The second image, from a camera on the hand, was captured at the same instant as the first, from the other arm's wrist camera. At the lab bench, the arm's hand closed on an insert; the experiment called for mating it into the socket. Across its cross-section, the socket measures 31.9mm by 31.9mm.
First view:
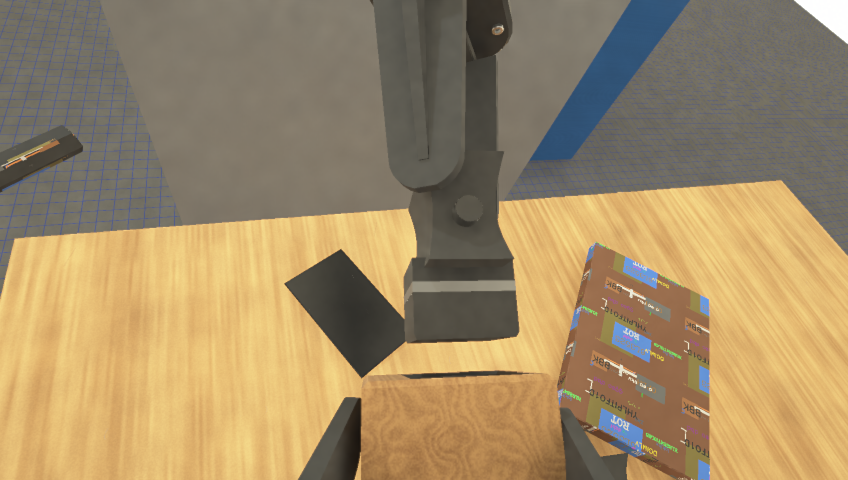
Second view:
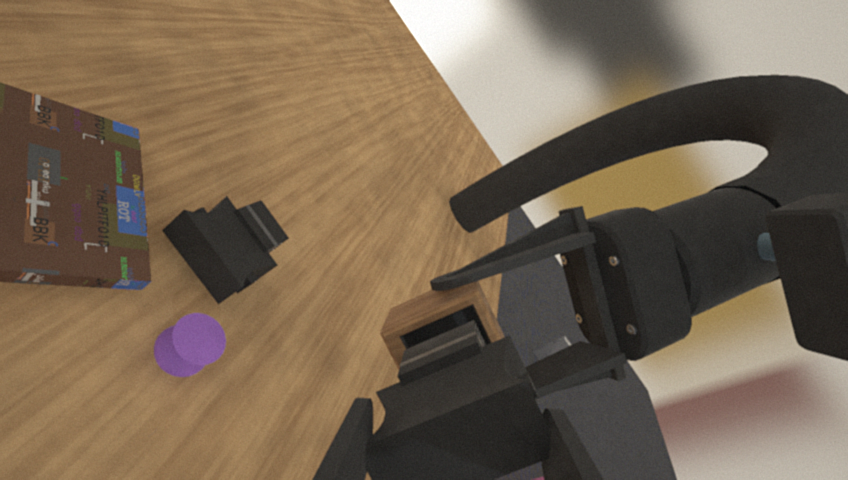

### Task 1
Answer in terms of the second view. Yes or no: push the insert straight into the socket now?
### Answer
Yes. It's lined up and straight, so slide it straight in.
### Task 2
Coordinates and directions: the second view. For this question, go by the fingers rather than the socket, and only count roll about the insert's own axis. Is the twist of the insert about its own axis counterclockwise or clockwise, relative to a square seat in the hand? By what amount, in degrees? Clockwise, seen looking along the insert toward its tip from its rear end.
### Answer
Counterclockwise, 27 deg
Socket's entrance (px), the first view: (460, 374)
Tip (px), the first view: (457, 340)
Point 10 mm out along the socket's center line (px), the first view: (458, 340)
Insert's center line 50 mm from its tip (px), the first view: (448, 190)
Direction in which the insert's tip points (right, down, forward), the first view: [0.04, 0.96, -0.27]
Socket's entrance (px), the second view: (453, 355)
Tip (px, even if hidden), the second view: (454, 367)
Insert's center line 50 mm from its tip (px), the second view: (456, 447)
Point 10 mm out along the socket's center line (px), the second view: (453, 366)
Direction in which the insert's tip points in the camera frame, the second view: [0.06, -0.15, 0.99]
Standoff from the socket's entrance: 10 mm
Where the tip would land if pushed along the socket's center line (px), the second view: (454, 356)
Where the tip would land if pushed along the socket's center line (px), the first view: (459, 374)
